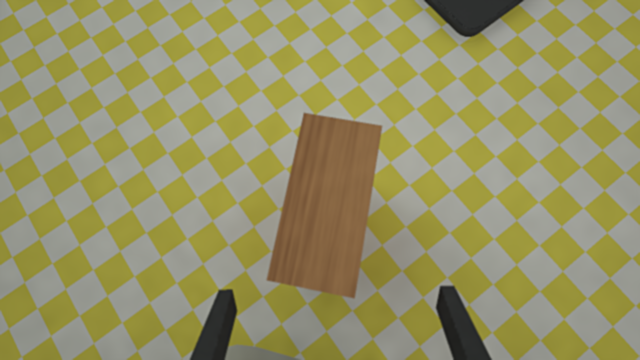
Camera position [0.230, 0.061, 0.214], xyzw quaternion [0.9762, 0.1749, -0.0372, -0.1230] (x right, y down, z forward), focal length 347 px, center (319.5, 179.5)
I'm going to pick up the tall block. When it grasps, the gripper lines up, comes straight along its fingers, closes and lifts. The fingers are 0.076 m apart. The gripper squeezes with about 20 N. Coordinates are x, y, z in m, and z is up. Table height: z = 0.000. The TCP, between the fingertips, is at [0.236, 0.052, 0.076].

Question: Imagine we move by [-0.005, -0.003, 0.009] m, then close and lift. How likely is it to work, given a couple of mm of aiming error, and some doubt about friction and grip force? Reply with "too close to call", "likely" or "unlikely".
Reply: unlikely
